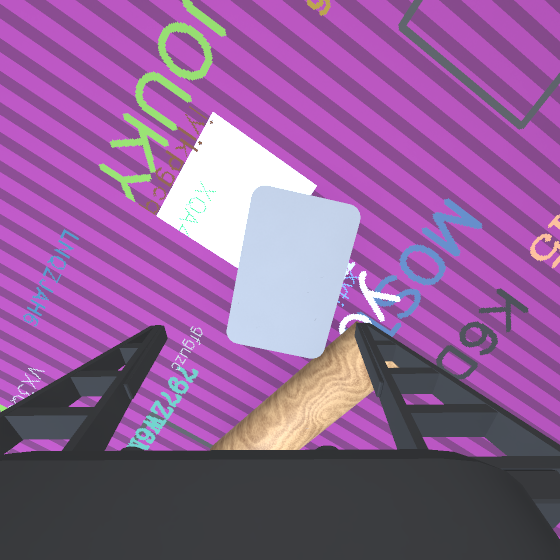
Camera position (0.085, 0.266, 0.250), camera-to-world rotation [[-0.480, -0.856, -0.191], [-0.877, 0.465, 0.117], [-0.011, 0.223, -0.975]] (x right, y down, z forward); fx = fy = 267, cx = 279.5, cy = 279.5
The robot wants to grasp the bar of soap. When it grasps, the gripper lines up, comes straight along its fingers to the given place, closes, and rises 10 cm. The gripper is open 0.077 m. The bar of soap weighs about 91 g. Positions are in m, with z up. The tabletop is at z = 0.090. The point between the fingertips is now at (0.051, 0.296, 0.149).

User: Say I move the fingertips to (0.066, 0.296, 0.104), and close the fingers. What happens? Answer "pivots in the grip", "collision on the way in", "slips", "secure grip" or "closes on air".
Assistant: collision on the way in

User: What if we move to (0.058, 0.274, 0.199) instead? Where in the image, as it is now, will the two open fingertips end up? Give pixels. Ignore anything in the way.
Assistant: (130, 355) and (498, 351)

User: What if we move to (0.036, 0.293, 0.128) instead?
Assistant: (204, 337) and (360, 335)

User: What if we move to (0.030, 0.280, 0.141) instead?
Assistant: (229, 347) and (402, 345)
